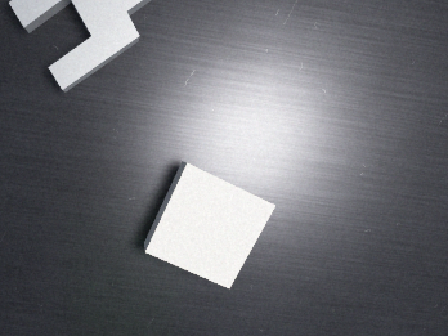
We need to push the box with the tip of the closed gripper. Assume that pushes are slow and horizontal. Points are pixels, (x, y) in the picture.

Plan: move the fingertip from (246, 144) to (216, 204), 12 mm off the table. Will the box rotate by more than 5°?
No.
